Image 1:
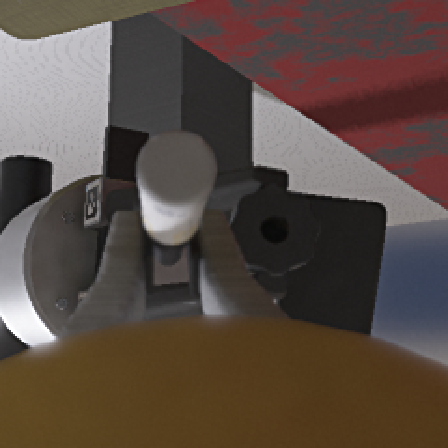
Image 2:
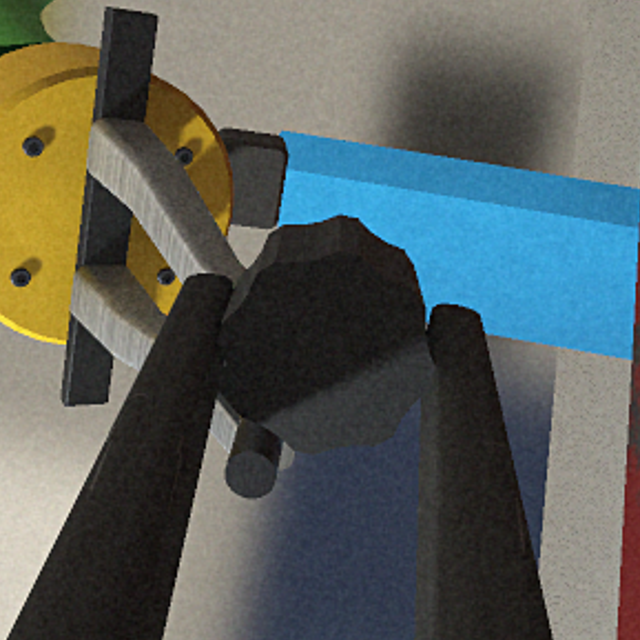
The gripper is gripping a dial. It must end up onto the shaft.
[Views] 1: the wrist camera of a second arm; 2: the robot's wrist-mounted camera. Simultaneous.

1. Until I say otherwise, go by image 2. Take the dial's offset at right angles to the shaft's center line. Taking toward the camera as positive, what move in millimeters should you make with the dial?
-28.0 mm
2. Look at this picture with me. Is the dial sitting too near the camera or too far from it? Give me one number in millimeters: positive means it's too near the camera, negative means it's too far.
+28.0 mm
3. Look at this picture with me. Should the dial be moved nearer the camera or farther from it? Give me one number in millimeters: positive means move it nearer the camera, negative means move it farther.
-28.0 mm
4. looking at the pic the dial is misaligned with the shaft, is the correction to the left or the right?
to the left
